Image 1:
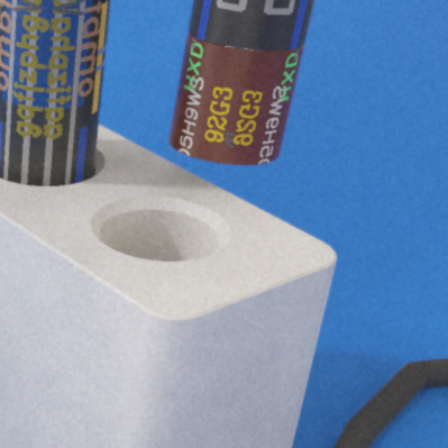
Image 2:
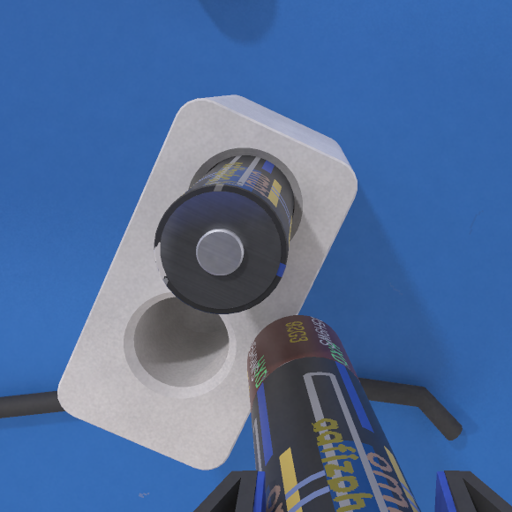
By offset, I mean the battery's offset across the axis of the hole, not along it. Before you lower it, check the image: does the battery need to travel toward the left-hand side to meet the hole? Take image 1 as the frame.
Yes
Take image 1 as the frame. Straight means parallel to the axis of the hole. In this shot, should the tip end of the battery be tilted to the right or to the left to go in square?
It should be tilted to the right.
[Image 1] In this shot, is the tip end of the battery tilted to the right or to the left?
It's tilted to the left.
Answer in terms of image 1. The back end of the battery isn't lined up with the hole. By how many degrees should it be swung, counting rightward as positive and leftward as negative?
-2°
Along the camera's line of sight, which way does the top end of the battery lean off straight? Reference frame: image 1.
Away from the camera
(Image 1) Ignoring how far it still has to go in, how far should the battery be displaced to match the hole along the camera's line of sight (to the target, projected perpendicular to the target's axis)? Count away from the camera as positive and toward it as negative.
-24.3 mm
